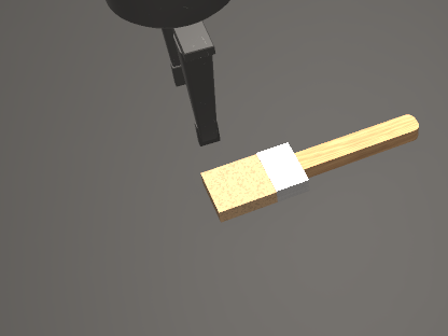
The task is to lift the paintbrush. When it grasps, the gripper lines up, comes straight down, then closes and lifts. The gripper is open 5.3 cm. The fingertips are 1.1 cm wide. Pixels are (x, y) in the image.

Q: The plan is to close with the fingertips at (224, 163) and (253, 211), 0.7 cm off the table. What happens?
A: It's held firmly, and lifts cleanly.
